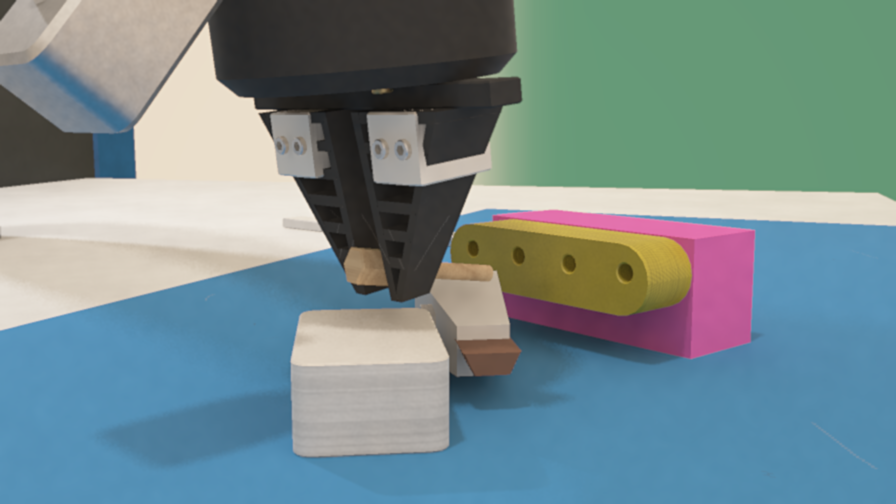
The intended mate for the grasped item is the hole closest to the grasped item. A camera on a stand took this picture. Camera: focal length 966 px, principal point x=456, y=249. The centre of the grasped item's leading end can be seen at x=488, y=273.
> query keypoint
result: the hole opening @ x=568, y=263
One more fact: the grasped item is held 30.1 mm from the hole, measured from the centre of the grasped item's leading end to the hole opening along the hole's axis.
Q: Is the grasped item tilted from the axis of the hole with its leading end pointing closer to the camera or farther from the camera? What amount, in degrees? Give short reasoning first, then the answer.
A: If it were straight, the grasped item would be seen about 48° from end-on
It's seen about 51° from end-on
Its tail end leans 51 - 48 = 3° farther from the camera, so its leading end points closer to the camera
So: 3° closer
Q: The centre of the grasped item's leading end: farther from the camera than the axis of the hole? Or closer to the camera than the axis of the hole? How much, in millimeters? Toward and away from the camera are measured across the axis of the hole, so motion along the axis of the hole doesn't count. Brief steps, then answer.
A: Leading end at x=488, y=273, hole at x=568, y=263
Gap along the axis ≈ 30.1 mm
Pushed straight in, it lands at x=560, y=262
Its miss has a component of 7.6 px farther from the camera
Scale that way ≈ 2.4 px/mm
Offset = 7.6 / 2.4 = 3.2 mm
So: 3.2 mm farther
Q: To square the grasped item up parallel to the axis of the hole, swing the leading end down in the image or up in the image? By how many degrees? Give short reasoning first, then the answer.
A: Leading end at x=488, y=273
30 mm back along its center line: x=400, y=268
If it were straight, that would be at x=405, y=285
The difference has a component of 18.0 px up in the image
At about 3.75 px/mm, that's 18.0 / 3.75 = 4.8 mm
Its tail end leans asin(4.8 / 30) = 9° that way, so its leading end points down in the image
So: 9° up
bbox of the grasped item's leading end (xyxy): [483, 265, 493, 281]
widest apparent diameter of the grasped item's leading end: 16 px
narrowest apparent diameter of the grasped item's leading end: 10 px
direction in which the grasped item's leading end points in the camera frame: [0.80, 0.06, 0.60]
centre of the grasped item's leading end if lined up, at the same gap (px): x=495, y=274
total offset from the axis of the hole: 3.3 mm
